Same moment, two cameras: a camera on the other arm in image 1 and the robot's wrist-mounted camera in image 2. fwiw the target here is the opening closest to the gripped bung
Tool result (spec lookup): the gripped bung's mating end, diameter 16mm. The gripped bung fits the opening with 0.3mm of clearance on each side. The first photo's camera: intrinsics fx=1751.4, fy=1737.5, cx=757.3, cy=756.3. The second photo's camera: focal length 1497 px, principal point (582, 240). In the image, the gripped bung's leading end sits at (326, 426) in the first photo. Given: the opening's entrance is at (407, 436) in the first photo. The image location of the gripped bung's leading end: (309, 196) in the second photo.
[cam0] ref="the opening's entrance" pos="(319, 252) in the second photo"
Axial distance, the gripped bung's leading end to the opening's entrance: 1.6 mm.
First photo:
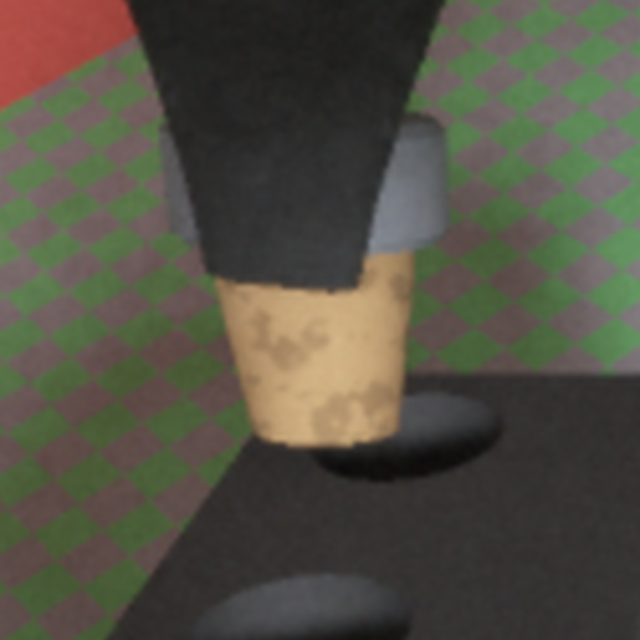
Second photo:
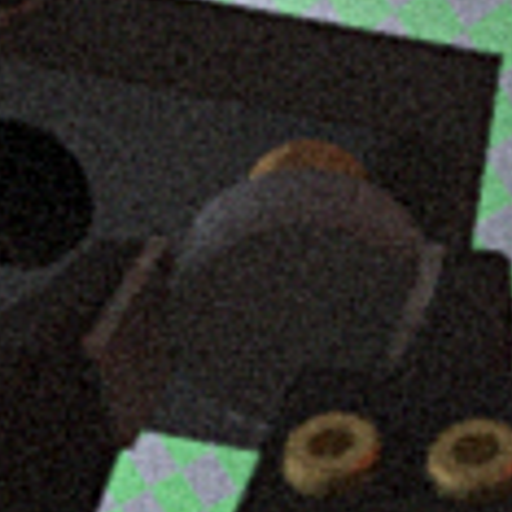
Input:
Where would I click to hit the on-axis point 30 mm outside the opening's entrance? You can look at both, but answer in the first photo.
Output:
(338, 81)

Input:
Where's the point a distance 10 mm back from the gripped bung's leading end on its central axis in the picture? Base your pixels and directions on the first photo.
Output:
(317, 309)

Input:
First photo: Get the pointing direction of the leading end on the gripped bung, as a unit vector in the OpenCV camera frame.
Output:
[-0.03, 0.91, 0.42]

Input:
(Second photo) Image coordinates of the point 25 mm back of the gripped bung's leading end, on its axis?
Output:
(303, 328)

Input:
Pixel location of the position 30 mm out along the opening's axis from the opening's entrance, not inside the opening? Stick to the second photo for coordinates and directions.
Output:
(236, 393)

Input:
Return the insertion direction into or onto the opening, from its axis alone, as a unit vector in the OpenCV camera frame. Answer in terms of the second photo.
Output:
[0.07, -0.38, 0.92]

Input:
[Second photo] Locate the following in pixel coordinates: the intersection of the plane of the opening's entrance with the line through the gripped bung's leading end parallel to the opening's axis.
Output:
(313, 191)

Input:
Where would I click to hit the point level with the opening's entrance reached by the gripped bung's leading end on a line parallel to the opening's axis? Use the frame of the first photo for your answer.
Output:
(329, 443)

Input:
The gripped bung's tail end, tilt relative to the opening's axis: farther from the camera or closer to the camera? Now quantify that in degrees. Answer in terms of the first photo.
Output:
farther, 11°

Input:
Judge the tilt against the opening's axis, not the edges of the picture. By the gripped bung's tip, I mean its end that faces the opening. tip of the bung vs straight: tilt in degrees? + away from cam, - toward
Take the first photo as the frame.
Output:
-11°

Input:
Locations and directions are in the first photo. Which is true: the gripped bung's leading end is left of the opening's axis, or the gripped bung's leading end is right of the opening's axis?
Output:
left

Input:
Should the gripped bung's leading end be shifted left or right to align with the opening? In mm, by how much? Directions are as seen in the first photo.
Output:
right, 6.6 mm
